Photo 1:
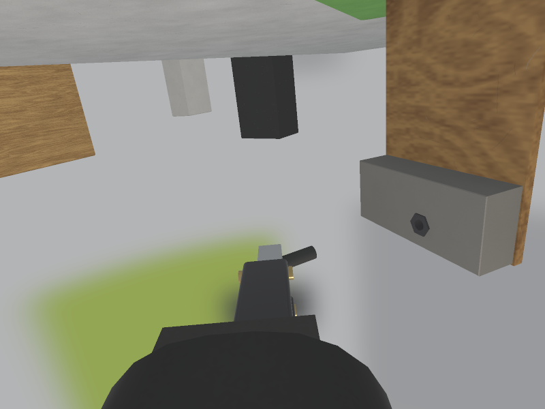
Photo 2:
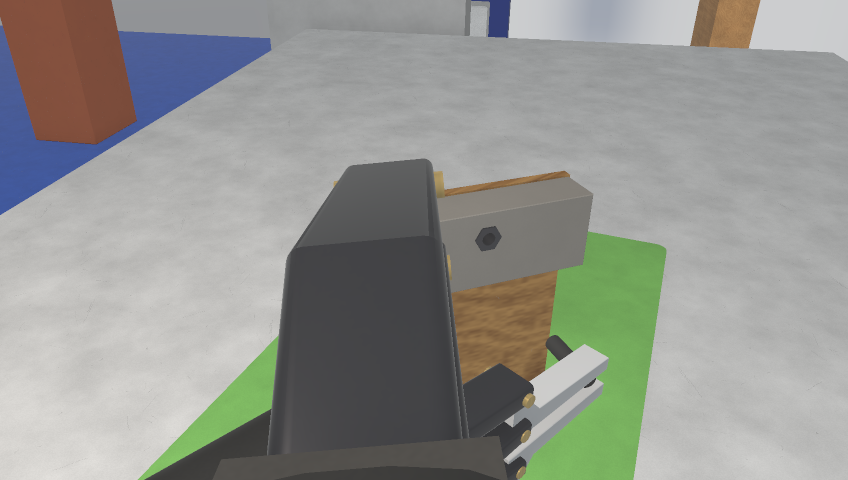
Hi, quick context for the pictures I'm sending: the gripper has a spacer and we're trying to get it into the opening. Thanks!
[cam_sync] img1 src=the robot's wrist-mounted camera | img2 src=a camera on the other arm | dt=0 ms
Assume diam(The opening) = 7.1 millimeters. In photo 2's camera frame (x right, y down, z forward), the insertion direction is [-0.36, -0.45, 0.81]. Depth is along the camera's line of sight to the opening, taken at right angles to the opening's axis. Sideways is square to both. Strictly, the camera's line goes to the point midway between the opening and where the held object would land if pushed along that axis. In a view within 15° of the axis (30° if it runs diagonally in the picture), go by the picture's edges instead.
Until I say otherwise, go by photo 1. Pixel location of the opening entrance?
x=418, y=224

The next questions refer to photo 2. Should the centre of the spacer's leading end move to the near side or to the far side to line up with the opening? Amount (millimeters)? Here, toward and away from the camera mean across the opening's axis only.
1 mm to the near side

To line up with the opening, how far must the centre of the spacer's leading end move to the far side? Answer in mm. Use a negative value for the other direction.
-1

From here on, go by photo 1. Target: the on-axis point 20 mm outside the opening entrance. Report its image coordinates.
x=391, y=233

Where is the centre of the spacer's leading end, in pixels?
x=313, y=252

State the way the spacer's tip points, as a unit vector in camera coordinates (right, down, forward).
[0.90, -0.27, 0.33]

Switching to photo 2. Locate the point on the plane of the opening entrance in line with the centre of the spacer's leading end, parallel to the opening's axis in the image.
x=474, y=254

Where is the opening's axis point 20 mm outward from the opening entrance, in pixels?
x=507, y=258

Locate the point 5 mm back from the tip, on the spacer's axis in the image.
x=559, y=349

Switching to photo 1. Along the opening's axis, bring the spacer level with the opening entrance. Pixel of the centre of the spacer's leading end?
x=429, y=217

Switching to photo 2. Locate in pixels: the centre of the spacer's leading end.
x=552, y=342

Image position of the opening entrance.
x=488, y=239

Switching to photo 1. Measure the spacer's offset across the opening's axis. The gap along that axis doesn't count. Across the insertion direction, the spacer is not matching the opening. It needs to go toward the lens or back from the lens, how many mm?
Back from the lens, 11 mm.

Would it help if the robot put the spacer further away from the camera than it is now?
Yes
